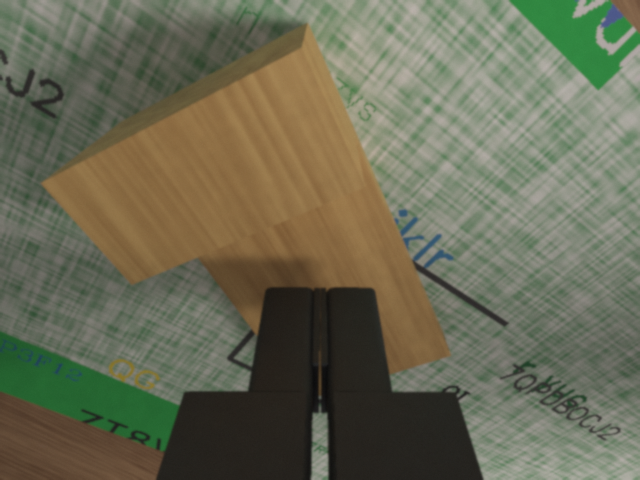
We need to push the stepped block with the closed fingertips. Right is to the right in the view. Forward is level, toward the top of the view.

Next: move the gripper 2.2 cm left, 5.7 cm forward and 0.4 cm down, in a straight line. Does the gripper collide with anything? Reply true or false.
true
